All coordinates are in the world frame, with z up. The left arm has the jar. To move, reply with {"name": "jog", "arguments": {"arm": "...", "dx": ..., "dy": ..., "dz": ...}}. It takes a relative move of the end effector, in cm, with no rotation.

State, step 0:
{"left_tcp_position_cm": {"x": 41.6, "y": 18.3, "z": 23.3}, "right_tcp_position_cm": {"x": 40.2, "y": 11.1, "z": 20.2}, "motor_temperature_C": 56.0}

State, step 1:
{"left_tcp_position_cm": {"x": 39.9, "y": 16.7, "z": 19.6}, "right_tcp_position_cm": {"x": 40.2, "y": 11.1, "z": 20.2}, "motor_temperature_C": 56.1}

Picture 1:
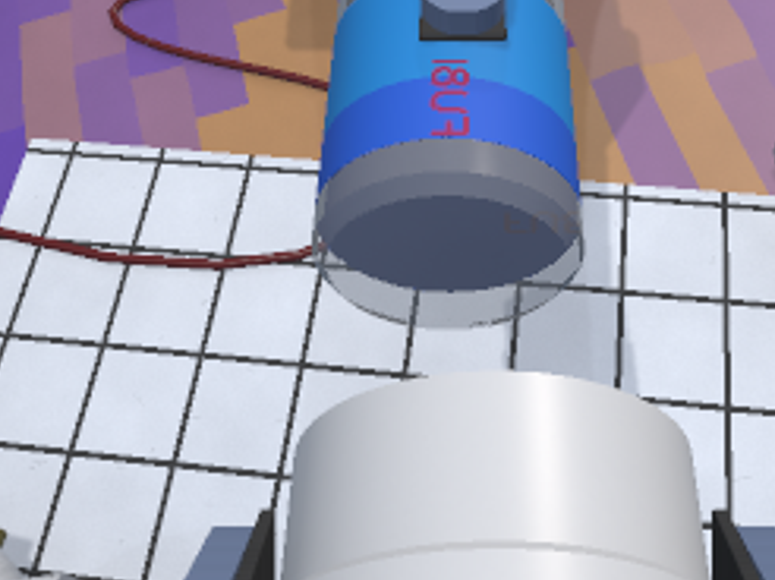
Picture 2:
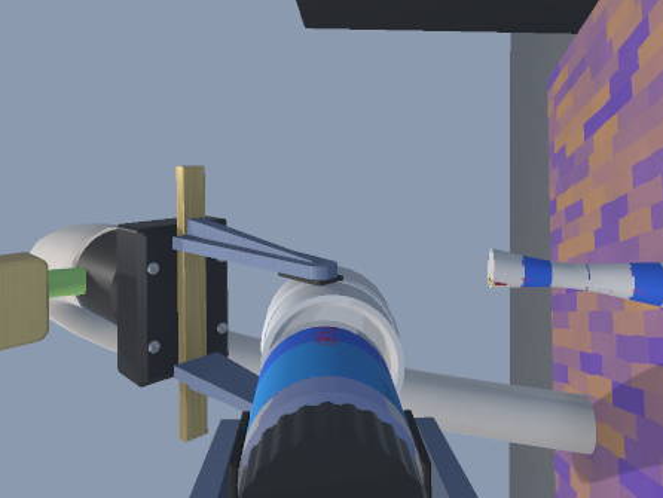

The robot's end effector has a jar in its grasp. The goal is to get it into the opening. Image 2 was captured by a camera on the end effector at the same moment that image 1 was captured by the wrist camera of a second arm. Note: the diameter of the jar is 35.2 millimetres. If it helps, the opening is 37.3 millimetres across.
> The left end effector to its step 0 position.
{"name": "jog", "arguments": {"arm": "left", "dx": 1.7, "dy": 1.6, "dz": 3.7}}
